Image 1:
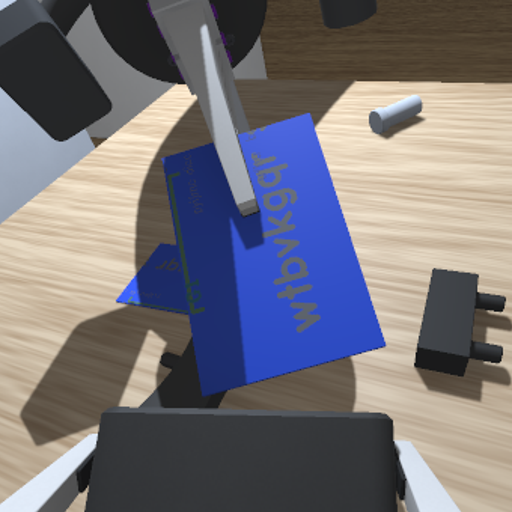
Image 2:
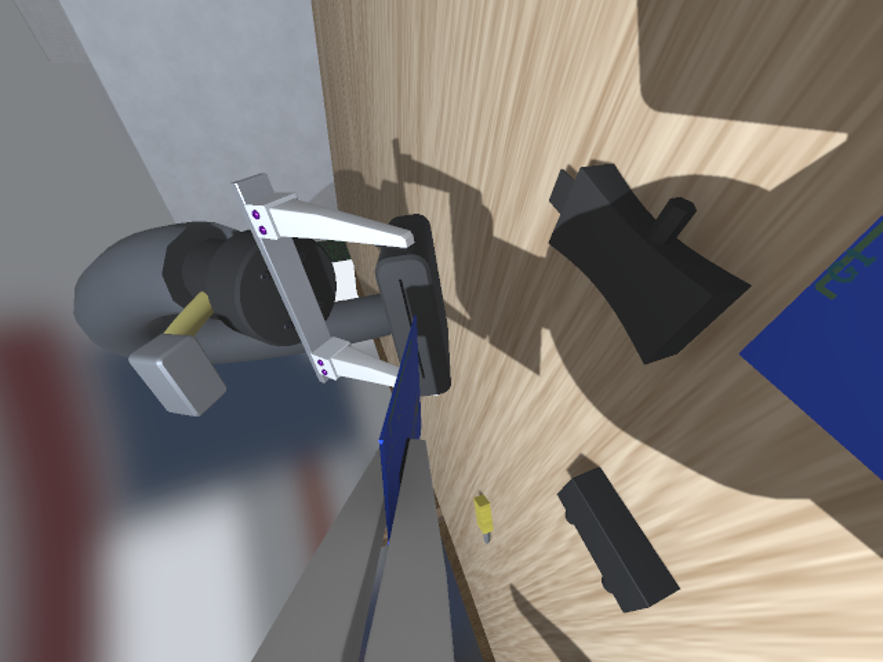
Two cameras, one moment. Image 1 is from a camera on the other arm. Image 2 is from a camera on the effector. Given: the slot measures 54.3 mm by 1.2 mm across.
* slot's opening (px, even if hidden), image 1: [242, 412]
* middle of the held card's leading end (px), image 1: [293, 372]
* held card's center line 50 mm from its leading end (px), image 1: [256, 222]
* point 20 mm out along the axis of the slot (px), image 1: [246, 342]
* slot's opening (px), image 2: [413, 333]
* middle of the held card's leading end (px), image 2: [418, 373]
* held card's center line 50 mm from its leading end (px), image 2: [406, 443]
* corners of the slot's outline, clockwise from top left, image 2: [399, 281], [402, 281], [424, 376], [422, 376]
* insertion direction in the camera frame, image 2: [-0.02, -0.57, 0.82]
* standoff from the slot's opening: 11.6 mm
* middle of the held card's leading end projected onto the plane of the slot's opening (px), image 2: [418, 357]
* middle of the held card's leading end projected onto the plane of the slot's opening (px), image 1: [292, 413]
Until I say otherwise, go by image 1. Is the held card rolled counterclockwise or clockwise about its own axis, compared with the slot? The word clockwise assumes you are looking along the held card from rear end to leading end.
clockwise
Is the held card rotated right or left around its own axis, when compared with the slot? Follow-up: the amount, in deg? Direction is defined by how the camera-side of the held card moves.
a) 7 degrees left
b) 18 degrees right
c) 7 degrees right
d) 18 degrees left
a
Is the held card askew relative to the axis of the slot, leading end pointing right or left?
right
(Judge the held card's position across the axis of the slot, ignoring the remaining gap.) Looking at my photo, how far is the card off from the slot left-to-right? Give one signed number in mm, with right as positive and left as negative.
+13.8 mm
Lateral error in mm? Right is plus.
13.8 mm
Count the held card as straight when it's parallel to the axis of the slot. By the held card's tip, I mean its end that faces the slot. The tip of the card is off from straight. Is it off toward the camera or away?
toward
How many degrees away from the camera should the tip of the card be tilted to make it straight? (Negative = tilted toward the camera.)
2°
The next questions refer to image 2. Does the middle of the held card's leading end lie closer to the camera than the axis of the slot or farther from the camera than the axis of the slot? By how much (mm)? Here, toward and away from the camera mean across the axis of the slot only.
farther, 13.4 mm
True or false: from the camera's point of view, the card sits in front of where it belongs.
False
